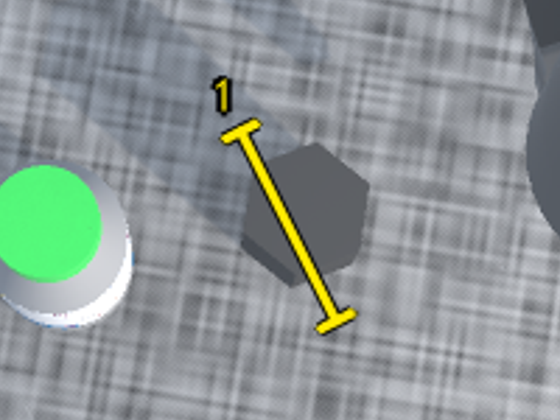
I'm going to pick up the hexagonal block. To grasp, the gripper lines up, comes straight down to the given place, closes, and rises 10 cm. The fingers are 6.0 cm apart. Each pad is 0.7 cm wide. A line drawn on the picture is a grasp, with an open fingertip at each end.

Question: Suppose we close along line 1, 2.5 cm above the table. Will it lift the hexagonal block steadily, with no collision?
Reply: Yes.
